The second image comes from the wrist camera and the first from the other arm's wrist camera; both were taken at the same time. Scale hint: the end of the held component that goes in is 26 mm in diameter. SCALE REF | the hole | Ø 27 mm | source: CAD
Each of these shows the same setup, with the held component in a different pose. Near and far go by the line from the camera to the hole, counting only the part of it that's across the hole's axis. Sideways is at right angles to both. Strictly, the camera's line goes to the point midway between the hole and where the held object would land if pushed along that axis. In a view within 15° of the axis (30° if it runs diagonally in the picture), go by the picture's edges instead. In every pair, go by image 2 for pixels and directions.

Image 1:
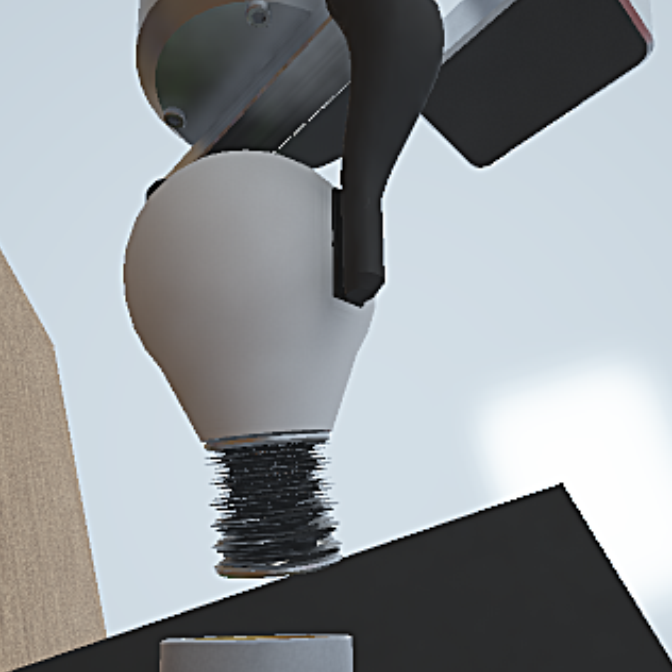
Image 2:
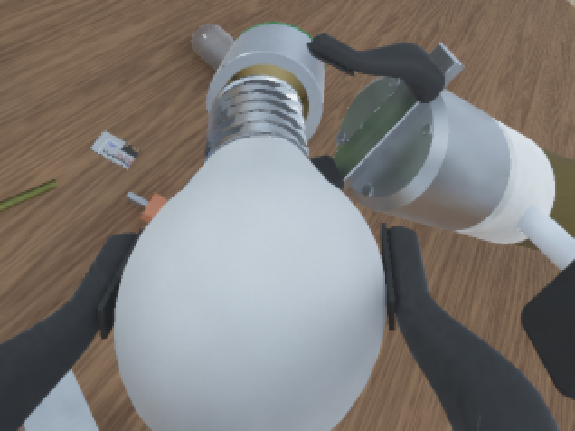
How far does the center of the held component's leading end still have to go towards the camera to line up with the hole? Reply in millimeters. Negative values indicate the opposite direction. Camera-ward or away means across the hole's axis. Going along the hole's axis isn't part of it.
-4.6
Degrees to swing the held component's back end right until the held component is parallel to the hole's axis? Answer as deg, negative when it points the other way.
-10.7

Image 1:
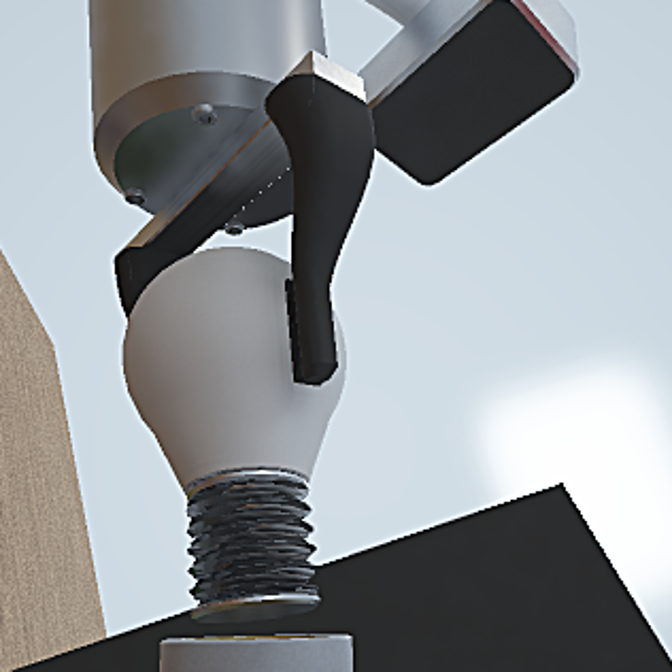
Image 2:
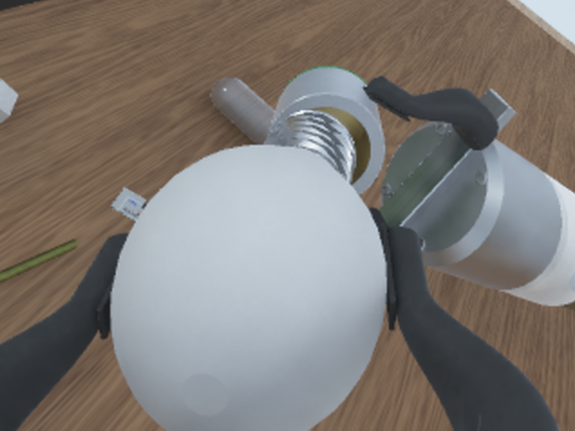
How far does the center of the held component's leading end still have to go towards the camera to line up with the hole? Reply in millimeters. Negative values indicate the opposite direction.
-1.7
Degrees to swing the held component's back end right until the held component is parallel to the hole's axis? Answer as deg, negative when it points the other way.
8.3

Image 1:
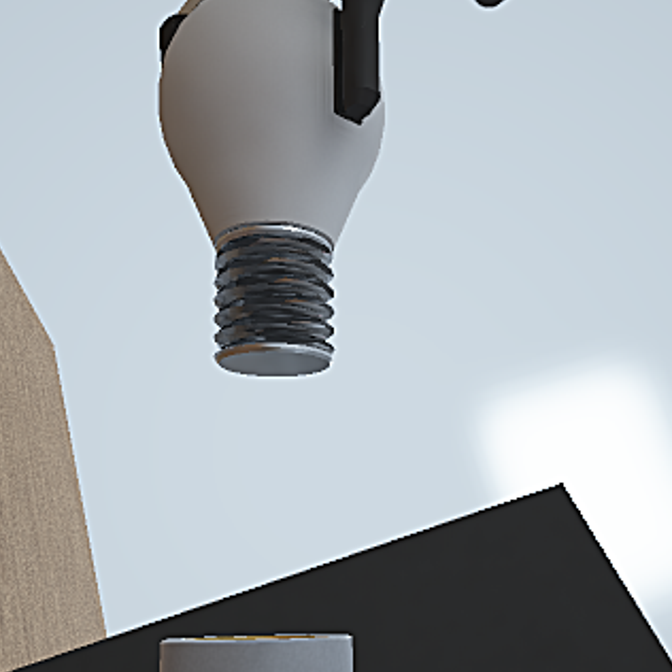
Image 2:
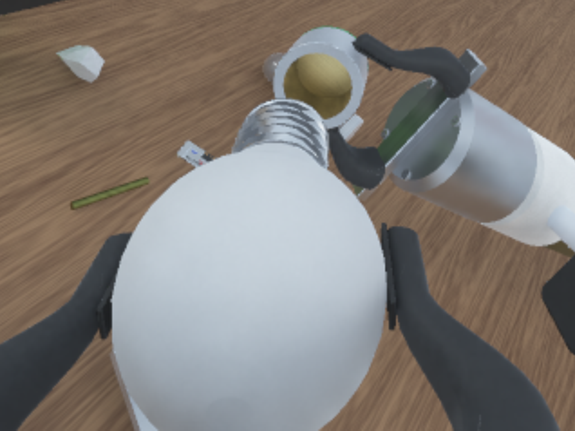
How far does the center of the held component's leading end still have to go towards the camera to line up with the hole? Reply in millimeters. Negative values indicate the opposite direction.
-2.8
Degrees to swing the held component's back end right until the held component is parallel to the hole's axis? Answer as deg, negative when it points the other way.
-8.9
